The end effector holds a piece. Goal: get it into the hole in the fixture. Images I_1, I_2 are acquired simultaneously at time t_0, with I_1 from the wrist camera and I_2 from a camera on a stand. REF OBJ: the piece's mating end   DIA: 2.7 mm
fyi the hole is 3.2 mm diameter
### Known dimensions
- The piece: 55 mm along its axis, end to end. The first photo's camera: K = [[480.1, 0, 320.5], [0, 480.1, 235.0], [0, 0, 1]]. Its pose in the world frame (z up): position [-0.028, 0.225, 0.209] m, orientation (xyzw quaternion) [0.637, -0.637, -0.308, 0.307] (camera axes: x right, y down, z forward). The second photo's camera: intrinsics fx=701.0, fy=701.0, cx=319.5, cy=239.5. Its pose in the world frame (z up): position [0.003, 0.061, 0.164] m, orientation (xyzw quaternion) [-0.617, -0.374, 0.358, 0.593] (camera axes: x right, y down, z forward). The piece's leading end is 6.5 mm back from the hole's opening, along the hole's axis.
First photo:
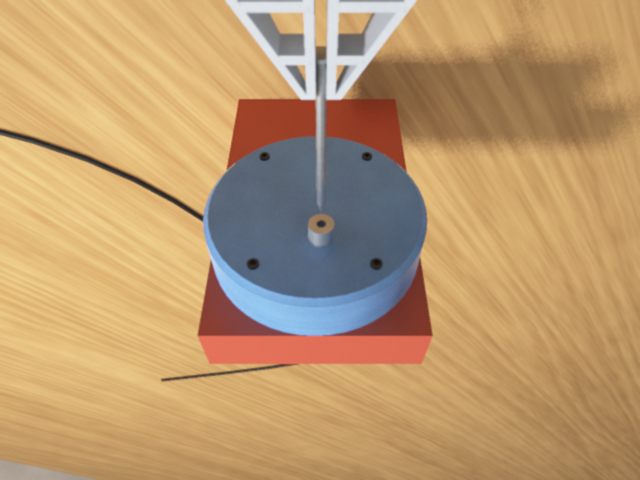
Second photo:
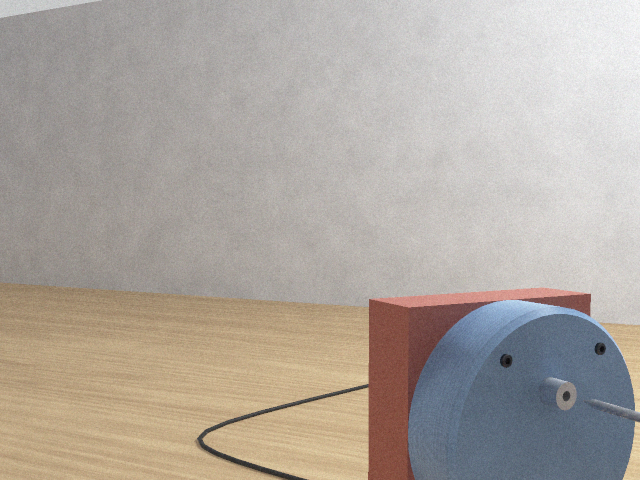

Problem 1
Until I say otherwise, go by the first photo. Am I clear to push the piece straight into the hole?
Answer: Yes. It's lined up and straight, so slide it straight in.
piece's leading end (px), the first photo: [321, 211]
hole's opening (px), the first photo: [321, 223]
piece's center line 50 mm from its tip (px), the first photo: [320, 72]
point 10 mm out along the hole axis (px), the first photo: [321, 203]
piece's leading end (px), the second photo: [583, 400]
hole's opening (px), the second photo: [566, 396]
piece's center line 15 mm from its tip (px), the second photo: [626, 413]
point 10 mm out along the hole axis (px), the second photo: [593, 404]
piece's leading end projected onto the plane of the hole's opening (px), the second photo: [566, 395]
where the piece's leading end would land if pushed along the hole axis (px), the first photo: [321, 224]
